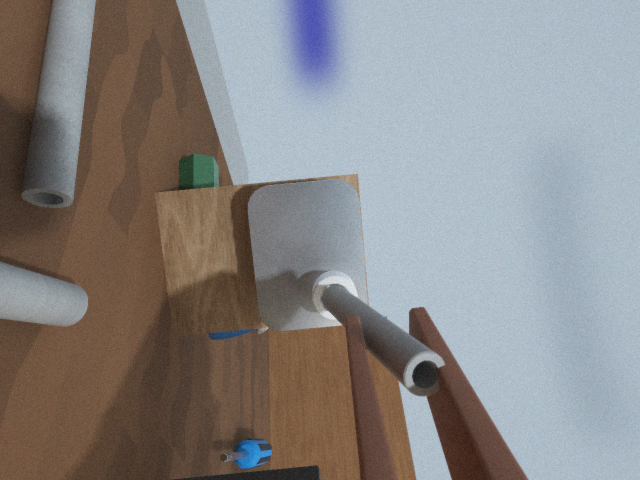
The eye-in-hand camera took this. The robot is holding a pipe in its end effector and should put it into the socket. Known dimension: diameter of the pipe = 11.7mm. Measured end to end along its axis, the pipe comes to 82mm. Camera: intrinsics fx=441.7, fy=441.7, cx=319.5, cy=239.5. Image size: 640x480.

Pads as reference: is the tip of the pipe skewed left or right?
Left
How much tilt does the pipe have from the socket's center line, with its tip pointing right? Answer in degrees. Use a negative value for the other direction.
-13
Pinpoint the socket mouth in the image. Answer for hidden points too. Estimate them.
(335, 297)
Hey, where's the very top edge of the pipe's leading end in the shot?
(335, 285)
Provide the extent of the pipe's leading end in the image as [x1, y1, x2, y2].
[321, 285, 348, 311]
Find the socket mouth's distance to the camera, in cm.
19.2 cm
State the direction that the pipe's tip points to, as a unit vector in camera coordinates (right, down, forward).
[-0.24, -0.10, 0.96]
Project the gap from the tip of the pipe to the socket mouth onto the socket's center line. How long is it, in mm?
Unclear when looking along the axis: probably 0 to 6 mm. A look from the side would help.
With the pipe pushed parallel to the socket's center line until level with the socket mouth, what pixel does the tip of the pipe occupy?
(334, 297)
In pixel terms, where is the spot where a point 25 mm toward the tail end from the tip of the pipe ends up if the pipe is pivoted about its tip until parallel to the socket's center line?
(338, 313)
